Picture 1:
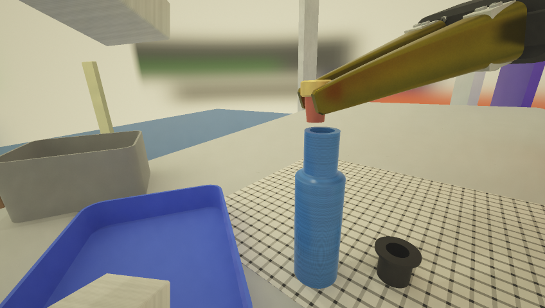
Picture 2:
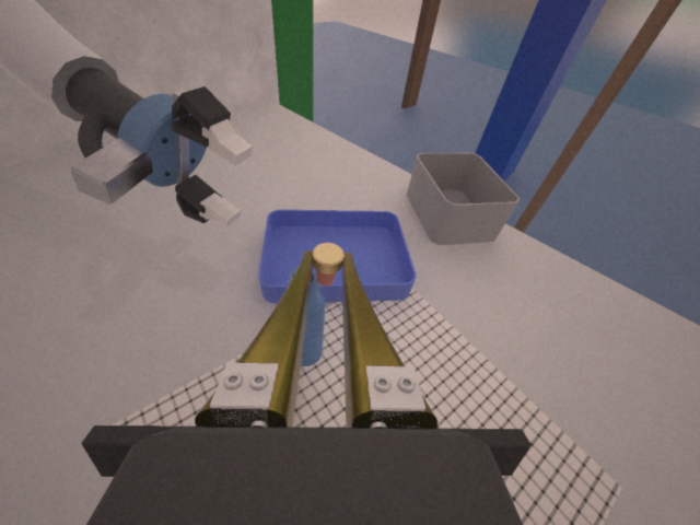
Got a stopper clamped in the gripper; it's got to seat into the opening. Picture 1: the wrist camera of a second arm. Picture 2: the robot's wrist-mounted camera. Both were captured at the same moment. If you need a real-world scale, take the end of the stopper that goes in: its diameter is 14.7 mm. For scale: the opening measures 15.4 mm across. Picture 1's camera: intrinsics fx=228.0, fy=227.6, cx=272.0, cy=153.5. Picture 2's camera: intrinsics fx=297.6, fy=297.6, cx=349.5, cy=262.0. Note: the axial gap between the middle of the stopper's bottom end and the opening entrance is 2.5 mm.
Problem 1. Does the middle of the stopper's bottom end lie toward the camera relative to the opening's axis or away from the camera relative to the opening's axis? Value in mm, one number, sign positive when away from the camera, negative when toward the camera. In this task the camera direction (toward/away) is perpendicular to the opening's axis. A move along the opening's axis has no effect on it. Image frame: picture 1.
15.5
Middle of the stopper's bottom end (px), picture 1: (315, 121)
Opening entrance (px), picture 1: (322, 130)
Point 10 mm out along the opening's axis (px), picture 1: (322, 114)
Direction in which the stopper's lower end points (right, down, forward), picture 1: [0.03, 0.96, 0.28]
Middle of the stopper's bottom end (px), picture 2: (325, 279)
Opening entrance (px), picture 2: (303, 278)
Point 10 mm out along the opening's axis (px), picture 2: (302, 268)
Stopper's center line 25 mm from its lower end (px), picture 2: (328, 255)
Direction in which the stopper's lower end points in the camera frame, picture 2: [-0.14, 0.68, 0.72]
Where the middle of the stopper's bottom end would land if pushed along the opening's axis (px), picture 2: (325, 281)
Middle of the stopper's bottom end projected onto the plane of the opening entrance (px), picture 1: (315, 125)
